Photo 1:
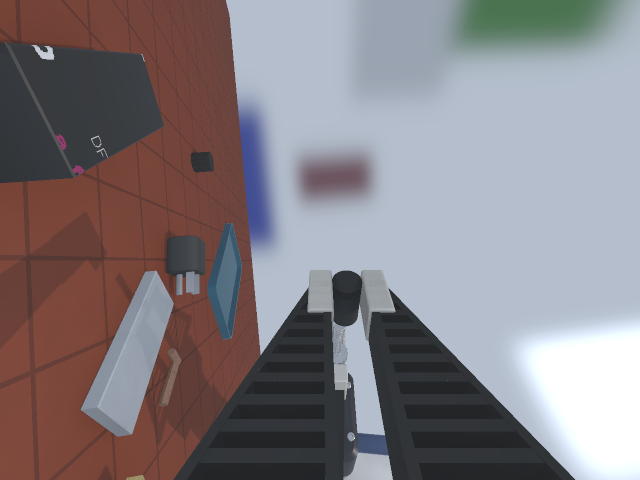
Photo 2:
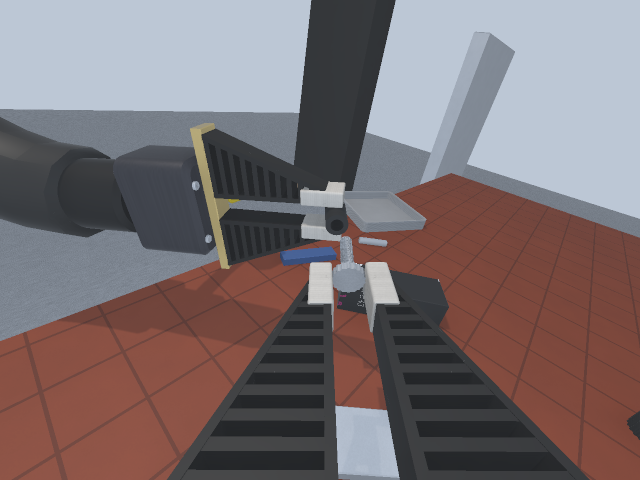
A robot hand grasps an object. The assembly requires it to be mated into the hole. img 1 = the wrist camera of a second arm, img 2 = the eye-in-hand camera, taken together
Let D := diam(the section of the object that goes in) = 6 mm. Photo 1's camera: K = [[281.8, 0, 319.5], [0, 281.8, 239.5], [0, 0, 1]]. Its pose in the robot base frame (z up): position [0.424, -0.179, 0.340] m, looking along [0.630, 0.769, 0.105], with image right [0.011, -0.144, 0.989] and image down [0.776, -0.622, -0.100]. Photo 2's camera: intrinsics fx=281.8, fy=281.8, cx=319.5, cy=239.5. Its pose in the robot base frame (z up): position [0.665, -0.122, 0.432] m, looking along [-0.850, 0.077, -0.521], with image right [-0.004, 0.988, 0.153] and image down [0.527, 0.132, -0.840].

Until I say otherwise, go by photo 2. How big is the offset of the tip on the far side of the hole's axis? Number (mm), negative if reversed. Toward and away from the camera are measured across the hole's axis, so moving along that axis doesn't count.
1.5
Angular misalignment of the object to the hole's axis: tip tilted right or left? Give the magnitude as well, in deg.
right, 2.0°
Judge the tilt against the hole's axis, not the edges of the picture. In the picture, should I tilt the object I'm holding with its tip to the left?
Yes
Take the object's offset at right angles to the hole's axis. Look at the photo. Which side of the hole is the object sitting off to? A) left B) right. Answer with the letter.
B
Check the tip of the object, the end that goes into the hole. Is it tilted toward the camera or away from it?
Toward the camera
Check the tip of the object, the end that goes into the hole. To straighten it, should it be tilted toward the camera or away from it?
Away from it
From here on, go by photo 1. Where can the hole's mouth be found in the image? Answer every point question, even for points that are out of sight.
(344, 314)
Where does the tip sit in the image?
(340, 324)
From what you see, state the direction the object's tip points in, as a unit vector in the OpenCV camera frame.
[0.07, -0.79, -0.61]
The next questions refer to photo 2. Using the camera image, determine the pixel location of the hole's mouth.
(336, 225)
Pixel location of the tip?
(345, 240)
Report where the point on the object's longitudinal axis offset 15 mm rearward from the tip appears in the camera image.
(347, 260)
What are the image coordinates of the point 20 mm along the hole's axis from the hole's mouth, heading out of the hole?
(338, 246)
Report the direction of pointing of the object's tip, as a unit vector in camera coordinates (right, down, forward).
[0.03, -0.60, 0.80]
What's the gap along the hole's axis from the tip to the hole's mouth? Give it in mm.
13.7 mm
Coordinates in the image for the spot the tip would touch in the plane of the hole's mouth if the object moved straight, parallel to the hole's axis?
(343, 227)
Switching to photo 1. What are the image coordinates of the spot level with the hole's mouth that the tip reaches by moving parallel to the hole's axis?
(341, 307)
